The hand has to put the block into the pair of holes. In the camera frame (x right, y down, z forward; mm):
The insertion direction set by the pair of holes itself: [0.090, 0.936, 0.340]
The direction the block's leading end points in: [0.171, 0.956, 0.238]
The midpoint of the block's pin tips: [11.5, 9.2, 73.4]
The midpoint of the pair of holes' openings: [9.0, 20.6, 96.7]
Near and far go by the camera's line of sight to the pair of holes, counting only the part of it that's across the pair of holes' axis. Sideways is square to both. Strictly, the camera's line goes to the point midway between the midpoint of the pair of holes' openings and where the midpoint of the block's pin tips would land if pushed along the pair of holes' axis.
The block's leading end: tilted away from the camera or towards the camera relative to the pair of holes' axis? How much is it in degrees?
towards, 5.5°
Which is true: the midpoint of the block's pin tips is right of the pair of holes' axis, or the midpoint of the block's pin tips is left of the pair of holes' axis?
right
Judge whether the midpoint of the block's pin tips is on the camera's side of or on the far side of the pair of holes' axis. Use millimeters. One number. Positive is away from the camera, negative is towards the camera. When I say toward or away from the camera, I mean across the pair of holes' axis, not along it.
-18
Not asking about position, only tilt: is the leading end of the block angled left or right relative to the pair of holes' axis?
right
